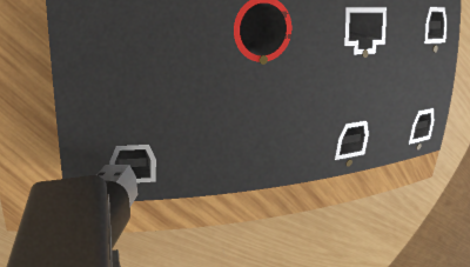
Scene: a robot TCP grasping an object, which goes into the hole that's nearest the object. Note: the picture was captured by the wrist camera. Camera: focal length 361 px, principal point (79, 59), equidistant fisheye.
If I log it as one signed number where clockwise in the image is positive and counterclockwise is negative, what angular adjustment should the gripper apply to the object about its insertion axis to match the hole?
6°
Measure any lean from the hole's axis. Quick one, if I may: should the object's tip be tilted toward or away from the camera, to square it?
Toward
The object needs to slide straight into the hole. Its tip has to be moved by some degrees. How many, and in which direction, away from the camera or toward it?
8 degrees, toward the camera.
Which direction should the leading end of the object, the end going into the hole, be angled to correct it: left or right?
left
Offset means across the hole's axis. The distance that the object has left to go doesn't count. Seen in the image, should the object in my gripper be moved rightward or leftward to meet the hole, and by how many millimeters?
Rightward, 3.3 mm
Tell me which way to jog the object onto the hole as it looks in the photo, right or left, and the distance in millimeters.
Right, 3.3 millimeters
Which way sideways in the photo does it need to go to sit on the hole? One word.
right
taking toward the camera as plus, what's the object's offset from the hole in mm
-1.5 mm
